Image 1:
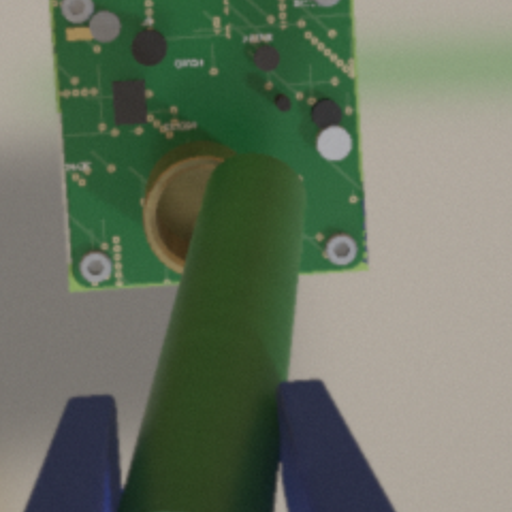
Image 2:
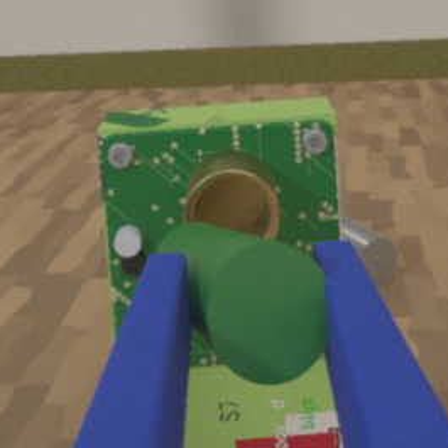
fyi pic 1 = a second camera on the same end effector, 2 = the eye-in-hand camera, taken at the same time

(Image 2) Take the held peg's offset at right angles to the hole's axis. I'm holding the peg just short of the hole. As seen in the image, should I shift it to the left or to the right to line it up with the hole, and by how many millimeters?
To the right, 9 mm
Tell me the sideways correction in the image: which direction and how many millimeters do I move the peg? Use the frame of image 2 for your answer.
Right, 9 mm
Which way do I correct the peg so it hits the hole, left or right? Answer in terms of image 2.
right
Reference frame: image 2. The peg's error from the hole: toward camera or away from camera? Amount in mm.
Away from camera, 7 mm.
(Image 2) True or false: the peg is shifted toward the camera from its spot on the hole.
False
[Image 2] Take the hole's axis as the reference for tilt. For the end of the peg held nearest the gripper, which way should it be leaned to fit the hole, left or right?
left
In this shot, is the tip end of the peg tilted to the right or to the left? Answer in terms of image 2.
It's tilted to the left.
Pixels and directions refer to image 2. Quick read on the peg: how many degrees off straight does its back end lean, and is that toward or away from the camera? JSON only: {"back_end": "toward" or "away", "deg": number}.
{"back_end": "toward", "deg": 21}
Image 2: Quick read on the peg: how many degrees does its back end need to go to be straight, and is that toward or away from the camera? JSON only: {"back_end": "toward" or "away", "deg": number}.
{"back_end": "away", "deg": 21}
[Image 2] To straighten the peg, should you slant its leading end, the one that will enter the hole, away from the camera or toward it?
toward
